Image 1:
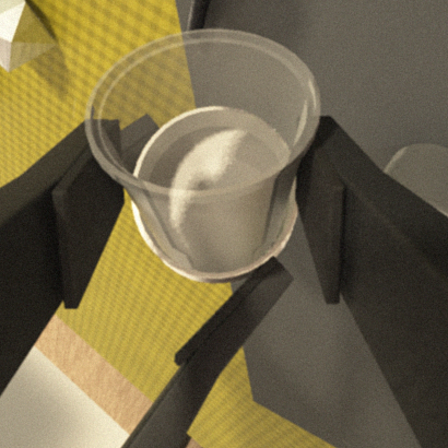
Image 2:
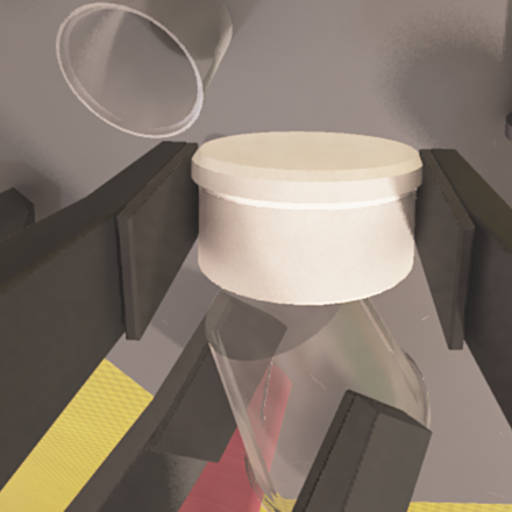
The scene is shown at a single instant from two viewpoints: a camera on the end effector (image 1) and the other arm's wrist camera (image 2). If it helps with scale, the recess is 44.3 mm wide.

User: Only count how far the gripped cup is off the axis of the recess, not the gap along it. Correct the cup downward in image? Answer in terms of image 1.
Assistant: No
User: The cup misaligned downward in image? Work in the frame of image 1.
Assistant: Yes
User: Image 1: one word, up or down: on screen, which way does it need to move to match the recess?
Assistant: up
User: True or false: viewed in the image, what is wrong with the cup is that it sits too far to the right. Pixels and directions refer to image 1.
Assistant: True
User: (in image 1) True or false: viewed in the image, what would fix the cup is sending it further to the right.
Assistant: False
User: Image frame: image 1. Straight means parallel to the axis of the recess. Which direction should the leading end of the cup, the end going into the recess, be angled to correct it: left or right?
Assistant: left
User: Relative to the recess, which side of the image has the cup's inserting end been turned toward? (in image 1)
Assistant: Right
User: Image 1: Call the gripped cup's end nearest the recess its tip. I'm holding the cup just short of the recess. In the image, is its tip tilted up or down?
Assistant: Down
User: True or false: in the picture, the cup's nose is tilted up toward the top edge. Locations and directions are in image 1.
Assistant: False
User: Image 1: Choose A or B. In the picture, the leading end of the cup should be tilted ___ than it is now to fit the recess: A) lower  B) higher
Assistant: B
